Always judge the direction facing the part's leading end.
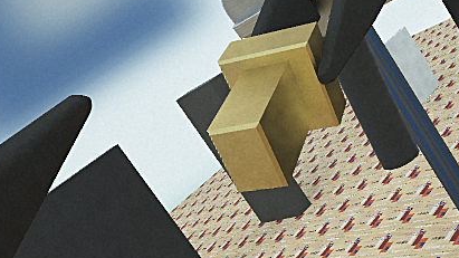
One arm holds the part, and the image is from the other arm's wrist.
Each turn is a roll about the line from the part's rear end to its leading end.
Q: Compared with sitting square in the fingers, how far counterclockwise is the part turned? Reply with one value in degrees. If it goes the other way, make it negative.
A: -15.2
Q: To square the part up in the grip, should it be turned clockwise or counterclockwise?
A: Counterclockwise
